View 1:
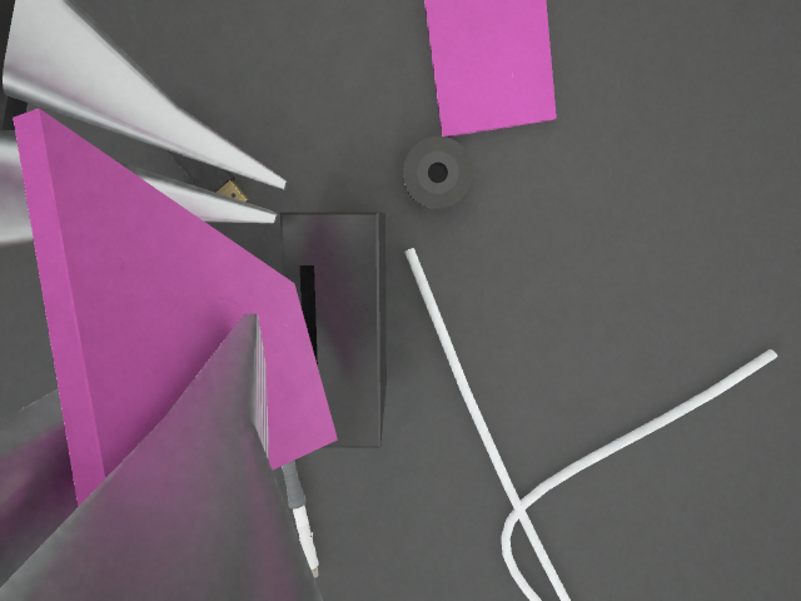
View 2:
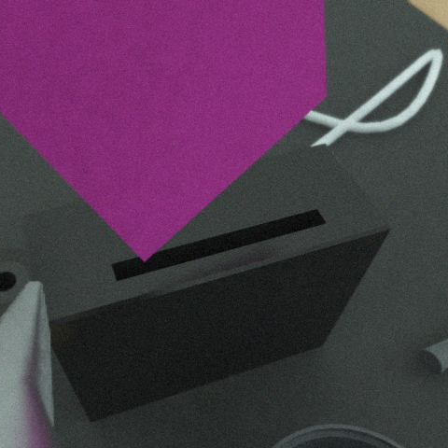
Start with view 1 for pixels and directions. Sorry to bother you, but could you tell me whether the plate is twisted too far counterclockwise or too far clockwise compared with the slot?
Counterclockwise

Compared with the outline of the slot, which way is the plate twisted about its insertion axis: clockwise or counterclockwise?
It's twisted counterclockwise.

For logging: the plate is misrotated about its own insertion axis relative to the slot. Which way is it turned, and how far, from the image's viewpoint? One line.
counterclockwise 18.5 degrees

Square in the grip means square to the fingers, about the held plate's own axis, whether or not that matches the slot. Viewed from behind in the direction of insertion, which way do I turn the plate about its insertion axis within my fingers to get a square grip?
Clockwise

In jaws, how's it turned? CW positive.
-17.5°

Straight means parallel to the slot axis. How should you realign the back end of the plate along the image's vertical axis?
Tilt it down

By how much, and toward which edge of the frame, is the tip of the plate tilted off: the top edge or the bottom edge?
20.6° toward the bottom edge

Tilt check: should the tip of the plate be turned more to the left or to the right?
left

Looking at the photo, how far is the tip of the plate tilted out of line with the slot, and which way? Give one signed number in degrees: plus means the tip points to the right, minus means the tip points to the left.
5.4°

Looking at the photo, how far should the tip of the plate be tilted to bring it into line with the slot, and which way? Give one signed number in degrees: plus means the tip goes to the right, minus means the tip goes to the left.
-5.4°

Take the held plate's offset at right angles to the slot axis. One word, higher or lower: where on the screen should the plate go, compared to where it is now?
higher

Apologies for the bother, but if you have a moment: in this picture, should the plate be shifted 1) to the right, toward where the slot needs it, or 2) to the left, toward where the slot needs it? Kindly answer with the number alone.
2

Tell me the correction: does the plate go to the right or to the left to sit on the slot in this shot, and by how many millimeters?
To the left, 3.7 millimeters
